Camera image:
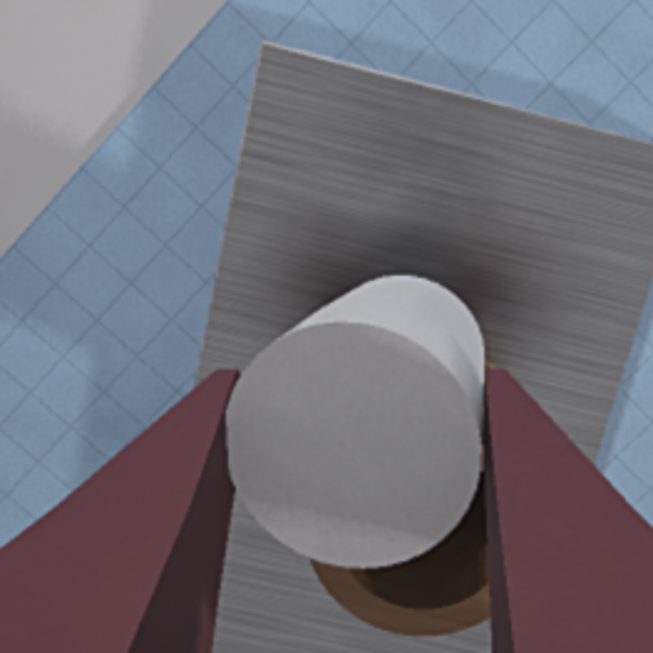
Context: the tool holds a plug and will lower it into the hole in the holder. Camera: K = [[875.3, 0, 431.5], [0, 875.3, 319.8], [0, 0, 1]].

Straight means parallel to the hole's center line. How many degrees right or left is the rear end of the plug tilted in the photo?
7° left.
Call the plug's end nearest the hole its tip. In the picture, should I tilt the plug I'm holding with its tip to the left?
Yes
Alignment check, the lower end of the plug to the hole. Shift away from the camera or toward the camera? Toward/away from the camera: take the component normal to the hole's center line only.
away
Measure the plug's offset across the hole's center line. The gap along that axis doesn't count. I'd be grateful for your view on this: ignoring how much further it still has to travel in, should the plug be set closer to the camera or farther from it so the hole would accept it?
farther
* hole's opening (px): x=423, y=531
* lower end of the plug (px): x=402, y=355
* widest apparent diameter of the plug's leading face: 163 px
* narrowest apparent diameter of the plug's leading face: 154 px
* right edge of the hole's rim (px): x=510, y=535
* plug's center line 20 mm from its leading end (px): x=381, y=394
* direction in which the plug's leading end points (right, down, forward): [0.12, -0.24, 0.96]
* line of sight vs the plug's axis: 19 degrees
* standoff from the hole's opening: 3 mm
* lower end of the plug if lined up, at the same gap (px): x=423, y=538
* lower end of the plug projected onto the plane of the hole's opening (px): x=403, y=351
